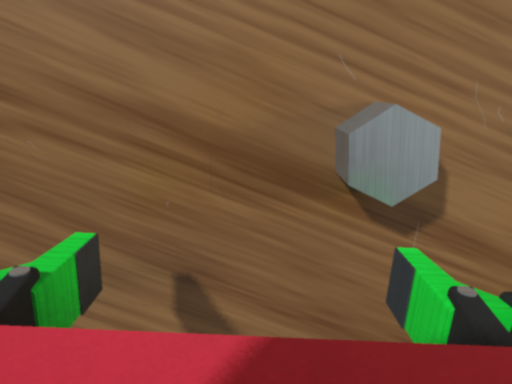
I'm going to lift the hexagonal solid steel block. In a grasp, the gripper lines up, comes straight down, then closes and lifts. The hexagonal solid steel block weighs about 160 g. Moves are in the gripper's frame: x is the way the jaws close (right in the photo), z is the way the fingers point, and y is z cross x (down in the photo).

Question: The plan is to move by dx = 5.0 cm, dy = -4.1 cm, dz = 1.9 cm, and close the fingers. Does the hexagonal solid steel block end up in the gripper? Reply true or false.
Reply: true

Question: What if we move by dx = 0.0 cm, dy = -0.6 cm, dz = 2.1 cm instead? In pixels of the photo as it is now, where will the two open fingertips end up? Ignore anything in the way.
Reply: (121, 224) and (373, 236)

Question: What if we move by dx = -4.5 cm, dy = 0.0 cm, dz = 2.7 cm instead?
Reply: (18, 227) and (261, 239)

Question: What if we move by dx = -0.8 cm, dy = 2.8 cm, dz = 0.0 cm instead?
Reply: (85, 329) and (358, 341)

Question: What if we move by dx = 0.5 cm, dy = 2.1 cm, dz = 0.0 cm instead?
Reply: (117, 314) and (393, 326)

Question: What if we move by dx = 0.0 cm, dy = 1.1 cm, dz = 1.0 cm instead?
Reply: (113, 277) and (376, 288)
